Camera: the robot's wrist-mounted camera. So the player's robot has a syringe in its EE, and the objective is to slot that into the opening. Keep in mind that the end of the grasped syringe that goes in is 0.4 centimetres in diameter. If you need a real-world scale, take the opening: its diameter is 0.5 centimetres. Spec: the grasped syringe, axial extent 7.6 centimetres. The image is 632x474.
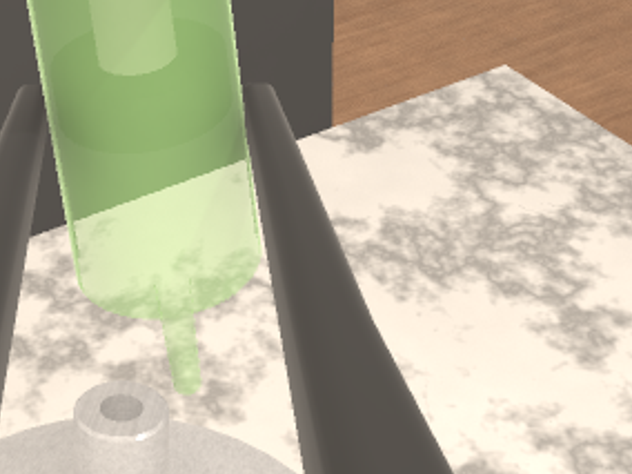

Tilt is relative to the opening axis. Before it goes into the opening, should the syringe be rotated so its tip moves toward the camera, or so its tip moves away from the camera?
It should be rotated so its tip moves toward the camera.
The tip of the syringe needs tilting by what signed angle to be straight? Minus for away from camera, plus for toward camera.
+5°
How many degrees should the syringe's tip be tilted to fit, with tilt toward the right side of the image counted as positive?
-9°
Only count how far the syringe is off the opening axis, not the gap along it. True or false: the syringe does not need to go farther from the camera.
True
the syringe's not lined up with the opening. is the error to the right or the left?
to the right
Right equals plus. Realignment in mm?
-8 mm
